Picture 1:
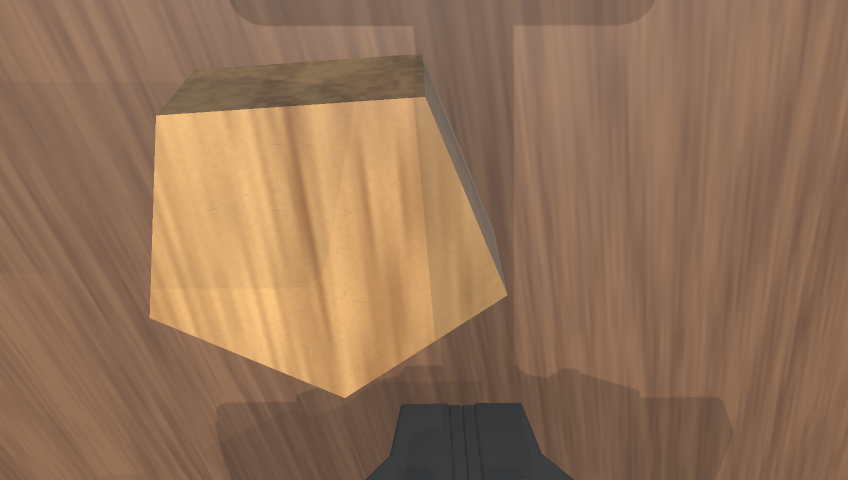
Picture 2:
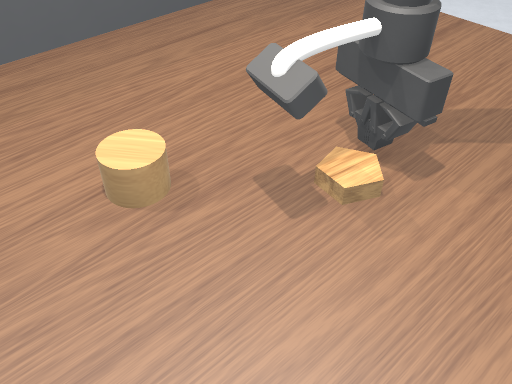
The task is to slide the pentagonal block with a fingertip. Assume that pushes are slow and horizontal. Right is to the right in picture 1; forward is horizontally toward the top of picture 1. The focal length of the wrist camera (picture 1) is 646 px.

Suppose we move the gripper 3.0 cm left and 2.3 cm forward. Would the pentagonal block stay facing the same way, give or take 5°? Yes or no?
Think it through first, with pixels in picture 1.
The push goes from (459, 443) to (307, 365).
In picture 1, it goes mostly left.
The center of mass is at (325, 226). Projected to the push's height, it's at (322, 240).
The push's line passes below the center of mass.
Pushing left, below the center of mass, turns it clockwise.
Answer: No
